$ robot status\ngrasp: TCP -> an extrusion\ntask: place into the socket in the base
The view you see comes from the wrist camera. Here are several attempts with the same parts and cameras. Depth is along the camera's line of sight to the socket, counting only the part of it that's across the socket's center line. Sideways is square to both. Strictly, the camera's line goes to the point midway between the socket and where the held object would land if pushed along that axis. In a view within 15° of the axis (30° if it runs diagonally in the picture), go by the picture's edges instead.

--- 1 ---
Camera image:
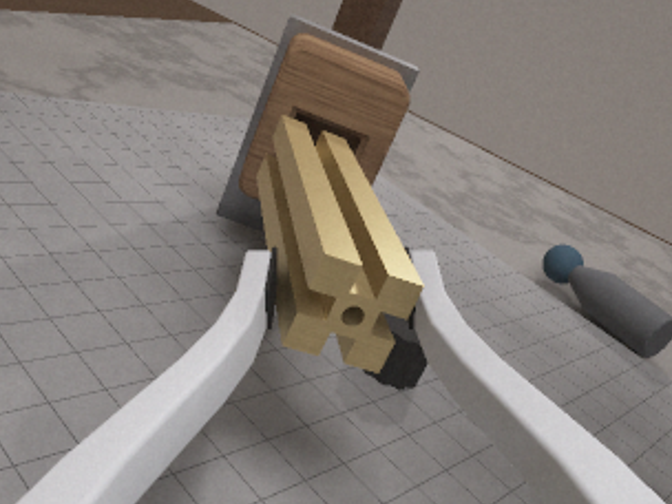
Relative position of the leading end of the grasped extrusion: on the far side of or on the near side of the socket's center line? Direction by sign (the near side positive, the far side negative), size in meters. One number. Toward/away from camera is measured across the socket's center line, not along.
0.0042
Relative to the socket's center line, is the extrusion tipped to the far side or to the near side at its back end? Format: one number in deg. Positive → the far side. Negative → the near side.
0
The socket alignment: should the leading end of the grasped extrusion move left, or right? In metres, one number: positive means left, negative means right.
-0.0048
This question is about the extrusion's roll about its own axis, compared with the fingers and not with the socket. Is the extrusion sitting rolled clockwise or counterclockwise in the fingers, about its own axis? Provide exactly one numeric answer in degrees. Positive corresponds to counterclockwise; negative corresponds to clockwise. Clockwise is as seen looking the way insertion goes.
-24
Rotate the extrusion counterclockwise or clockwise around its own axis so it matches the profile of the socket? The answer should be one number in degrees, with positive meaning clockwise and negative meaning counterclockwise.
-1
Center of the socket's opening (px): (316, 158)
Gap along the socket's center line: 0.0133 m

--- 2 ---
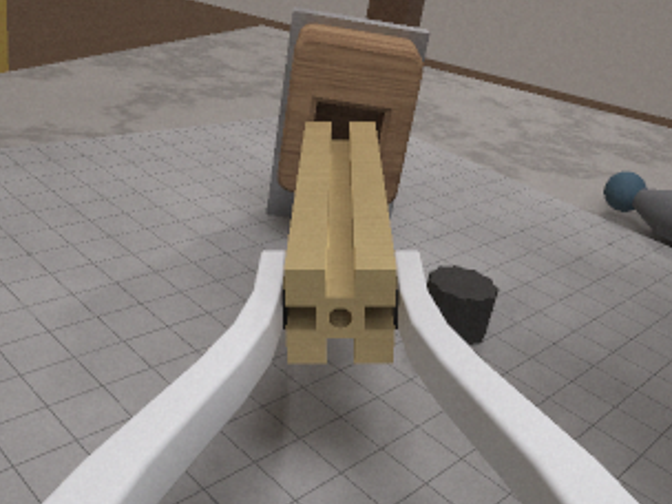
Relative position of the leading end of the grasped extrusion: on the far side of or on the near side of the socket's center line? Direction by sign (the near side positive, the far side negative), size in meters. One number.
0.0024
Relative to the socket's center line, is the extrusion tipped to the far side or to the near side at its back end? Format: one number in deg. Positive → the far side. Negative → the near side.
0
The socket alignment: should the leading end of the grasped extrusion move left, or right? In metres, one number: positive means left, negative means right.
-0.0016
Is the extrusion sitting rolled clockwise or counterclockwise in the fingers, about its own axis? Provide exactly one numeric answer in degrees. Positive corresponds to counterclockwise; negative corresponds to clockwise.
0
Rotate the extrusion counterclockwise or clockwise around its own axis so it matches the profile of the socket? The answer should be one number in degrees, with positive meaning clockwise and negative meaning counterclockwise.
9
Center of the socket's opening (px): (345, 141)
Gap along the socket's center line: 0.0202 m

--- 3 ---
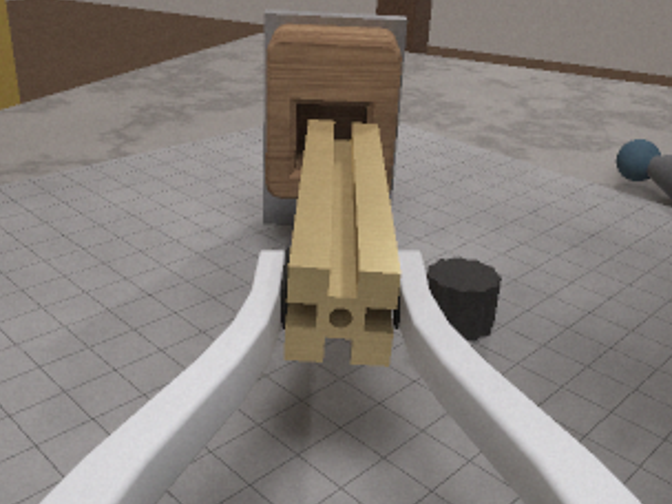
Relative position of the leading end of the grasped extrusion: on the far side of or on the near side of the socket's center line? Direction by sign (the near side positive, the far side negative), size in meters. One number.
0.0001
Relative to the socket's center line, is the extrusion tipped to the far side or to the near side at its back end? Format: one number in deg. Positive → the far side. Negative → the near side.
0
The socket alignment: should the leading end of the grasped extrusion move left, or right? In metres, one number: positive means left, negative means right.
0.0031
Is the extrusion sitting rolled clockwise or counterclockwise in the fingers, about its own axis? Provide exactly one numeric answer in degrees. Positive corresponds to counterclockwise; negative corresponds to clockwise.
-4
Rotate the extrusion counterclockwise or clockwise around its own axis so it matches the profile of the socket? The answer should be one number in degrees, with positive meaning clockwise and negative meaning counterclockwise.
-2
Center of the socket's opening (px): (330, 141)
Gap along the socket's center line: 0.0132 m

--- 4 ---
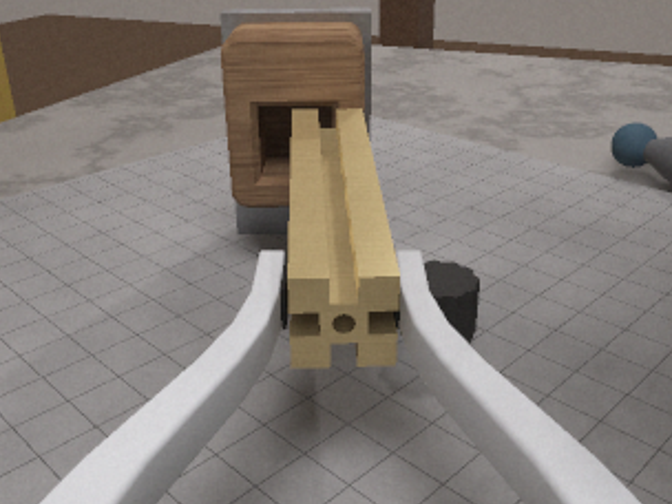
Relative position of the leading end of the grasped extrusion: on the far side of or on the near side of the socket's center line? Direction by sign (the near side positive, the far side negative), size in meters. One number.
0.0021
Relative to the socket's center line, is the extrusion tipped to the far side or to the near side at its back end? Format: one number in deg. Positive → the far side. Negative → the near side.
3
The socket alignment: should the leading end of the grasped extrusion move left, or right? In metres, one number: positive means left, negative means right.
0.0091
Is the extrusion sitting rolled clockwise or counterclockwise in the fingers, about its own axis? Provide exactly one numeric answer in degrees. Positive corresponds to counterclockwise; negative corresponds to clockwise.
0
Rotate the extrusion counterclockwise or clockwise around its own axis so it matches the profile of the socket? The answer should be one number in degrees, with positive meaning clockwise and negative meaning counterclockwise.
-1
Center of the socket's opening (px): (295, 144)
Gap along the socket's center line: 0.0012 m

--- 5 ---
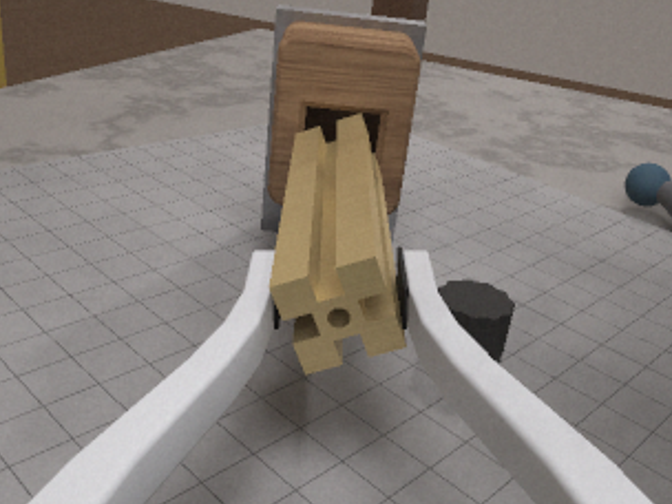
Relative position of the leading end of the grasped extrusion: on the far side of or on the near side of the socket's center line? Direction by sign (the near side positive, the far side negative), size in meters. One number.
-0.0020
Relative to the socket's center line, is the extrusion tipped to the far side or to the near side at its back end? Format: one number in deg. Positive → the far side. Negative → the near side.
0
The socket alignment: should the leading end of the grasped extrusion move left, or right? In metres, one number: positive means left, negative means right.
-0.0002
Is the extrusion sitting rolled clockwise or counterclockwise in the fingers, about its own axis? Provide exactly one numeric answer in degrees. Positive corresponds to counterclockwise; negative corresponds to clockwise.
18
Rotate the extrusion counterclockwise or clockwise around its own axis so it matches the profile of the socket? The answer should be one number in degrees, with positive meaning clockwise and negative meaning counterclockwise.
24
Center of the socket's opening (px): (339, 148)
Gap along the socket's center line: 0.0002 m

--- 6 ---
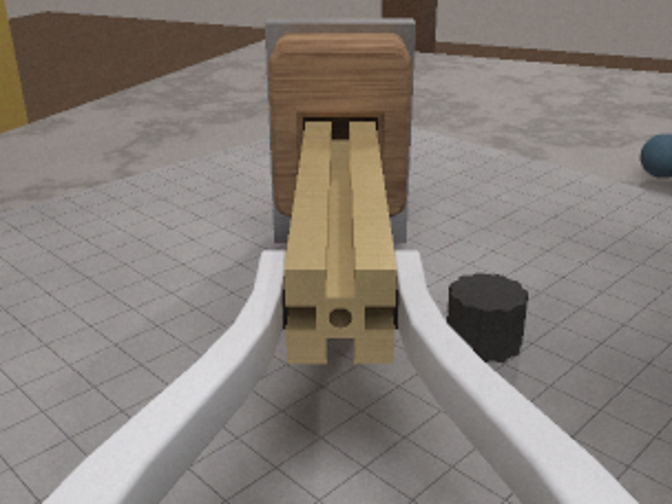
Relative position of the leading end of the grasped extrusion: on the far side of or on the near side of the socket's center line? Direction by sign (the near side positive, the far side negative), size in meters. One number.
0.0000
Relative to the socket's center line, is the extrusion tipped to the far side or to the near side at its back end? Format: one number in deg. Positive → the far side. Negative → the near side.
0
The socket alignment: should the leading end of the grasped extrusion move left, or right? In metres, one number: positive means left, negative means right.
0.0000
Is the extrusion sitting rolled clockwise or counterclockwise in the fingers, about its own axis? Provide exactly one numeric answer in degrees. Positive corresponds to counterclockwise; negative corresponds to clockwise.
0
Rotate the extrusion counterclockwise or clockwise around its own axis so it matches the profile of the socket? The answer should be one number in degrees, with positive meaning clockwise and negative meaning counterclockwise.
0
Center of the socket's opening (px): (340, 154)
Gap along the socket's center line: 0.0002 m

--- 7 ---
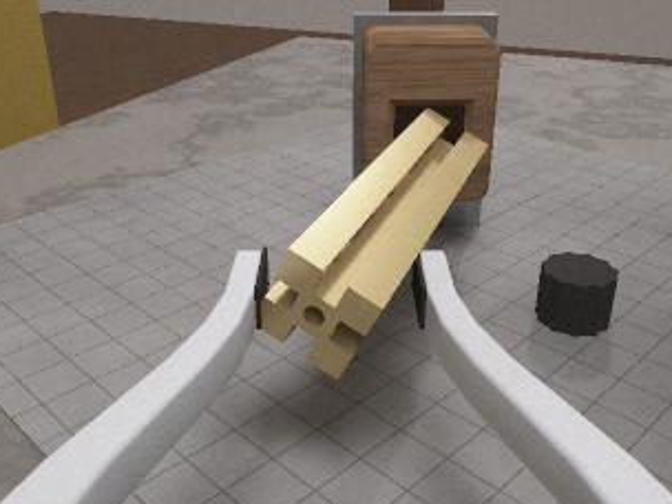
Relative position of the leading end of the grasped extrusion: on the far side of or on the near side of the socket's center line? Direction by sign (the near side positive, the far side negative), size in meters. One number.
0.0007
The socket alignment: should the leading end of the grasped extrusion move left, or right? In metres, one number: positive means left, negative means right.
0.0019
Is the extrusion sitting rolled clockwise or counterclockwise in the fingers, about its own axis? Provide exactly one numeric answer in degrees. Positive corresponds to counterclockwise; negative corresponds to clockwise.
-26
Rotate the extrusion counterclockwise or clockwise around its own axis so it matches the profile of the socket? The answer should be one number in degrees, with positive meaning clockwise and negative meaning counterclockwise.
-26
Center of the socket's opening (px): (429, 140)
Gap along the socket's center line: 0.0168 m

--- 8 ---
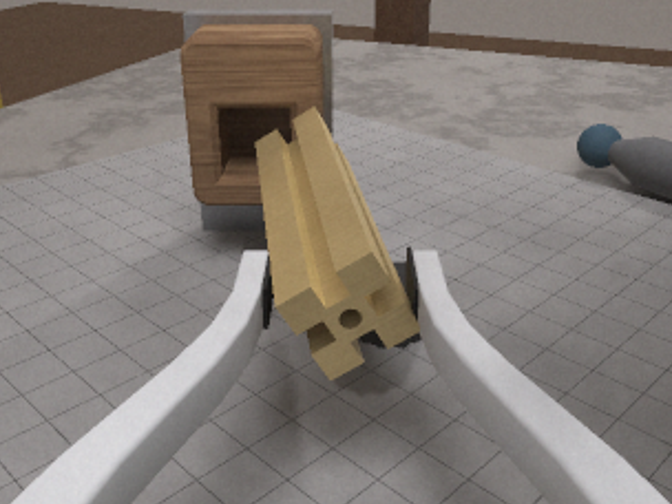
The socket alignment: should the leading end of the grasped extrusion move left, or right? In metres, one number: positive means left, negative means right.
0.0142
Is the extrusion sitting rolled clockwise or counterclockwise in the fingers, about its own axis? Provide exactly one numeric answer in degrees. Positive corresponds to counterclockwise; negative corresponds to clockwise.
30
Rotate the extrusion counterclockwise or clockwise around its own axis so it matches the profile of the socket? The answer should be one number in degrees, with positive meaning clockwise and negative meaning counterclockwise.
30
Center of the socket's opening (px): (255, 144)
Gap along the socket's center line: 0.0055 m
